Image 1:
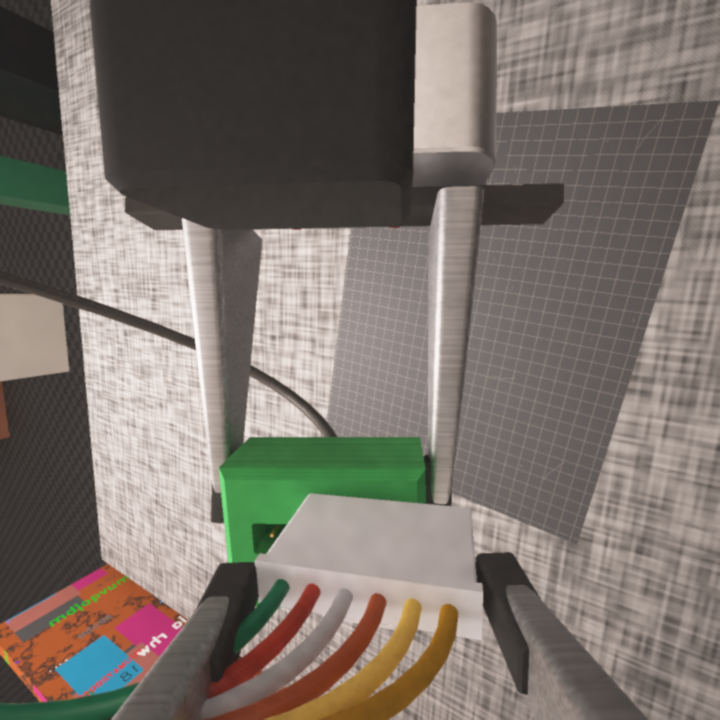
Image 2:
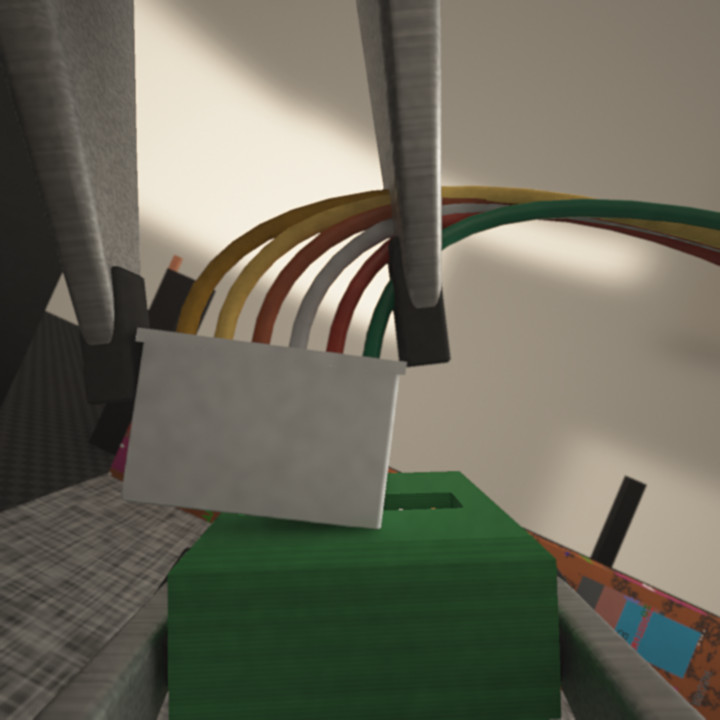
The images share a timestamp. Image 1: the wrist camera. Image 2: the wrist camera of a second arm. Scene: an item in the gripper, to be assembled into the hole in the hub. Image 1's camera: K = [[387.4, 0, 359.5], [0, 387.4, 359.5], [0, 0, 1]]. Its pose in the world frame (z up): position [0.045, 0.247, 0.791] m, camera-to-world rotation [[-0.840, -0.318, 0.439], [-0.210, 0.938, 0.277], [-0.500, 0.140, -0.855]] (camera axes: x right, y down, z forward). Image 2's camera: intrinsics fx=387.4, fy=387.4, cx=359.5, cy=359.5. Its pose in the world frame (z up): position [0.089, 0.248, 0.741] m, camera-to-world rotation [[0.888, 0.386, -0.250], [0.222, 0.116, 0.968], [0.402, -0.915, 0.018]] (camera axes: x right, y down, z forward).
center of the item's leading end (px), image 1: (386, 516)
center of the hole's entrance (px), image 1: (327, 540)
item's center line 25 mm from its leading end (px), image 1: (362, 595)
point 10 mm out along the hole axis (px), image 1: (320, 568)
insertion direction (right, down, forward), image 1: [0.09, -0.17, 0.98]
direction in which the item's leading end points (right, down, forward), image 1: [0.23, -0.18, 0.96]
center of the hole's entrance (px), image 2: (351, 503)
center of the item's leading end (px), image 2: (257, 506)
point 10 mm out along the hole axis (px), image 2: (350, 448)
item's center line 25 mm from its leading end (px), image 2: (278, 351)
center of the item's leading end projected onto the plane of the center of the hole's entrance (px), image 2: (257, 525)
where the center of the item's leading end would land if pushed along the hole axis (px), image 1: (386, 509)
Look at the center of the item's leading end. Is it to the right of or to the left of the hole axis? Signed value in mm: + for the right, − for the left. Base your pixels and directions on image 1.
13.2
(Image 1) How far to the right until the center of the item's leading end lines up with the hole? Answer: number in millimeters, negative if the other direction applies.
-13.2
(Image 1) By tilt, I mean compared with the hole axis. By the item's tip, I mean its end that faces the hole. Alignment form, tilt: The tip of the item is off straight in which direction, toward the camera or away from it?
The tip is off straight by 2° toward the camera.
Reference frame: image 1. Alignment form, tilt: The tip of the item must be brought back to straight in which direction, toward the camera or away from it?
The tip must be brought back 2° away from the camera.
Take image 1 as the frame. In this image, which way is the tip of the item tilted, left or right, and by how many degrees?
Right, 8 degrees
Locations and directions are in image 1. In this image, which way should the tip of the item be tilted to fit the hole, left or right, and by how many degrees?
Left, 8 degrees
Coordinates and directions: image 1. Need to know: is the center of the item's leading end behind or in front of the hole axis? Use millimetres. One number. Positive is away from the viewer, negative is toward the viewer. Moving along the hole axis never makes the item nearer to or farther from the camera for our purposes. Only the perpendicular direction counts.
-11.5
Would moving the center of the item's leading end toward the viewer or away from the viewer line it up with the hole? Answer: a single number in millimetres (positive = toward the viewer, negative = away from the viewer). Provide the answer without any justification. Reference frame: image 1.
-11.5
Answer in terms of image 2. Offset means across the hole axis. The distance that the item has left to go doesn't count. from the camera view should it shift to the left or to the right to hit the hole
to the right
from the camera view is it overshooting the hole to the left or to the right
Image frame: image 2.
to the left
